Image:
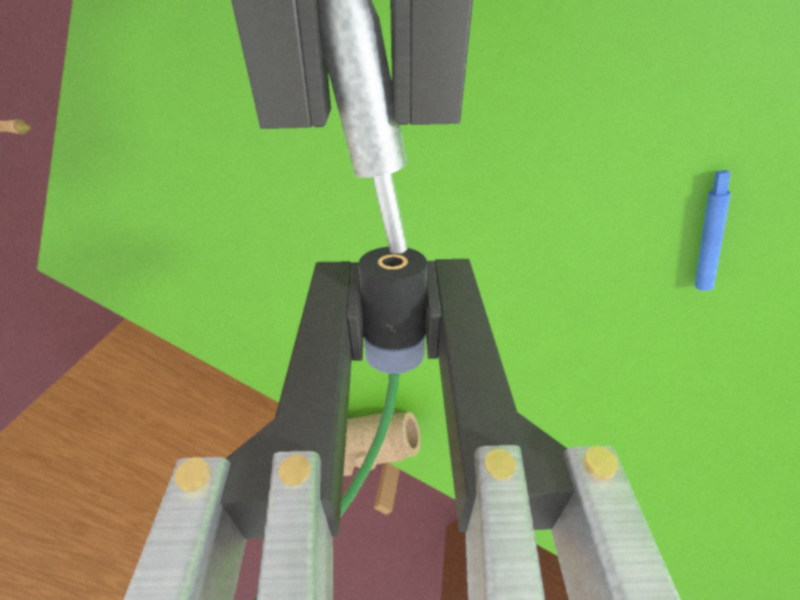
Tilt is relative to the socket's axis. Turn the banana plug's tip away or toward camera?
away
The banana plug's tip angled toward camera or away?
toward
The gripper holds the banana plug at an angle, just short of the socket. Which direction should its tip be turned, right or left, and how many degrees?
Left, 11 degrees
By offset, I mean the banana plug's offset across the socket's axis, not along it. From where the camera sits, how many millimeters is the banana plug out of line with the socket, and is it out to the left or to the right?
1.5 mm, to the right
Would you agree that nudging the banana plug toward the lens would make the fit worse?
Yes
